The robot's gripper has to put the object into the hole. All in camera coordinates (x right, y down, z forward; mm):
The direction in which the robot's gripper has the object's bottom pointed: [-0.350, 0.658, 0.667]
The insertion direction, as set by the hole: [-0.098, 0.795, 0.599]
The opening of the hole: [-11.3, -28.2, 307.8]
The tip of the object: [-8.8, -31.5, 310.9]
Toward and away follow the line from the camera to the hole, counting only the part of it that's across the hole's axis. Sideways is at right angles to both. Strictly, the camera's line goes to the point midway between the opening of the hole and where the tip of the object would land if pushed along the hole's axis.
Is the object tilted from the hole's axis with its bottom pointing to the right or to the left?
Left
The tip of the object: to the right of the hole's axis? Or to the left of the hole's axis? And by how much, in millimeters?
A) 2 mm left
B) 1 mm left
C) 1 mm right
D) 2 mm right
D
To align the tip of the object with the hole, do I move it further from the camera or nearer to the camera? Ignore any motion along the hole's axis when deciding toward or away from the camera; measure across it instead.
Nearer
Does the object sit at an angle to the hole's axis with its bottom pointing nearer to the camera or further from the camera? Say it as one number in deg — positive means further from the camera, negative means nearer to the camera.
+8
